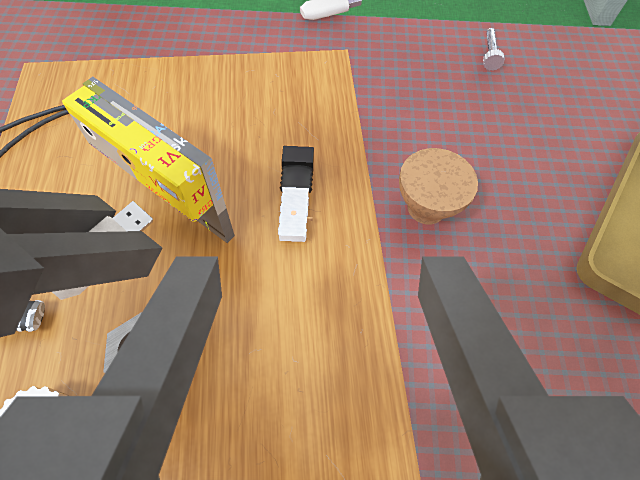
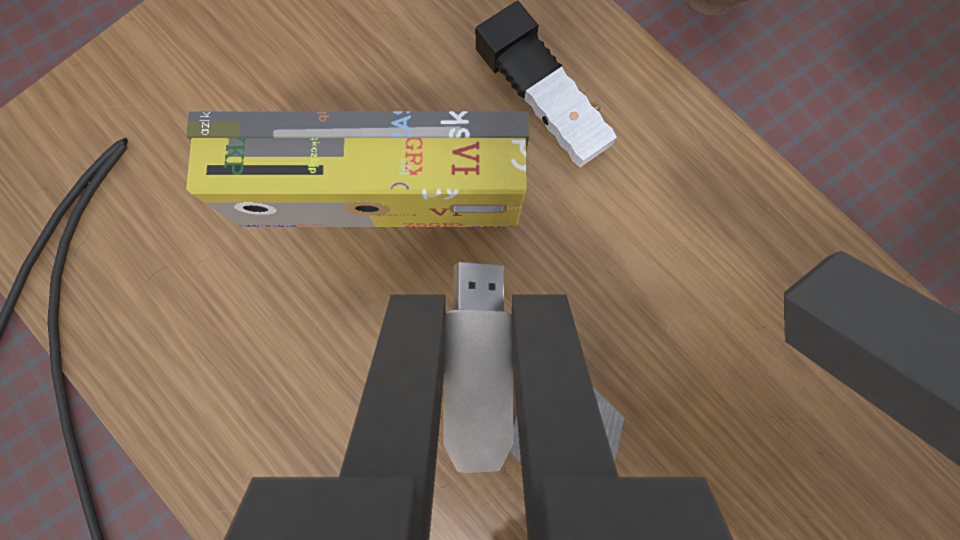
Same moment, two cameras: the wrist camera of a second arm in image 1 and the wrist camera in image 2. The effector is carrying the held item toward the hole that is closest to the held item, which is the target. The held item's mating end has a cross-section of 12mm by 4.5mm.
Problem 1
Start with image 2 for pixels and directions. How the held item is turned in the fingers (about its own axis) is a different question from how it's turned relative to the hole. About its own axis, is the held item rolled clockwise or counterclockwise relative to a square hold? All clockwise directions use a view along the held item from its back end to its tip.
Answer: clockwise

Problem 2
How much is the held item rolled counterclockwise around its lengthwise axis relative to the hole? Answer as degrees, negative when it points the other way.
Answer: -21

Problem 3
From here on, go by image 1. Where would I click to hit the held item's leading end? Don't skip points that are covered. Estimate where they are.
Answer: (143, 211)

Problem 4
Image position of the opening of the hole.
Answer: (167, 189)

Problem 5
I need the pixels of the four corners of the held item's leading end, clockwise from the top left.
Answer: (133, 200), (153, 218), (153, 221), (133, 203)

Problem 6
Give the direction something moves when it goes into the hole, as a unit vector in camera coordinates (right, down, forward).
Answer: [0.61, -0.69, 0.39]

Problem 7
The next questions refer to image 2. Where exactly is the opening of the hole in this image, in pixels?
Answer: (478, 208)

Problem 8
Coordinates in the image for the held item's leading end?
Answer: (478, 265)

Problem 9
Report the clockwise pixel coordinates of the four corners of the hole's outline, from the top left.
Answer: (453, 205), (503, 205), (502, 211), (454, 211)

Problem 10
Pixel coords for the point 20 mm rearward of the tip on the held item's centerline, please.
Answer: (478, 345)

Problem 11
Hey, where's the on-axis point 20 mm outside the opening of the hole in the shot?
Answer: (478, 286)

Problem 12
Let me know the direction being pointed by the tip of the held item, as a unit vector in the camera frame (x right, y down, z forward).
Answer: [0.00, -0.98, 0.19]

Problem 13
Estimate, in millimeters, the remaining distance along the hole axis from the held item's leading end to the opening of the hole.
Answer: 14.6 mm

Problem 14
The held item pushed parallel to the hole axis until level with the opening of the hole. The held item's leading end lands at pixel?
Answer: (478, 208)

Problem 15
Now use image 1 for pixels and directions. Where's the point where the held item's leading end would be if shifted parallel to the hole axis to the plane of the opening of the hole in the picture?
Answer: (167, 190)
